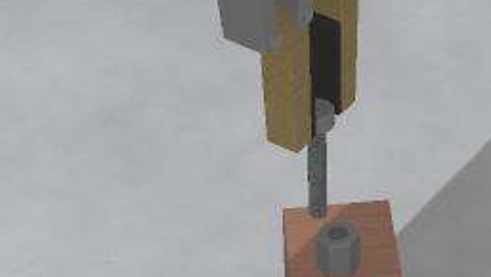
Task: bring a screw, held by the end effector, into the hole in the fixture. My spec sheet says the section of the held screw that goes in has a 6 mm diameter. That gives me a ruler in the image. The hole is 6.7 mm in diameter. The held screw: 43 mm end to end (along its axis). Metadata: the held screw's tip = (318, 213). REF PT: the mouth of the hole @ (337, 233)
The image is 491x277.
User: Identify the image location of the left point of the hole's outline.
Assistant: (327, 233)
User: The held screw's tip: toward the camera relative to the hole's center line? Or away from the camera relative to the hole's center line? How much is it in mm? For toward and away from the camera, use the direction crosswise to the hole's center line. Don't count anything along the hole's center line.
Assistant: Away, 5.2 mm
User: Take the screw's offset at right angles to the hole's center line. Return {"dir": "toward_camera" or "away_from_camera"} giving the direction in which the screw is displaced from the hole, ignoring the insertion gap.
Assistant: {"dir": "away_from_camera"}
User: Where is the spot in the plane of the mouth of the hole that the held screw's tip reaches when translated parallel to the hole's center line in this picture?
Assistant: (318, 223)
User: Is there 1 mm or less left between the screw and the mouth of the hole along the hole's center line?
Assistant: No
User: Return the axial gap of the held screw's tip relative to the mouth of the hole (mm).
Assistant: 4.0 mm
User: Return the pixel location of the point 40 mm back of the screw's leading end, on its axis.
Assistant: (316, 116)
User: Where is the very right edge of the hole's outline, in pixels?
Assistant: (348, 232)
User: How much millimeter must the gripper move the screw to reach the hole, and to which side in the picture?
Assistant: 6.1 mm to the right
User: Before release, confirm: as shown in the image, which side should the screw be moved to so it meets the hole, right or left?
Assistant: Right
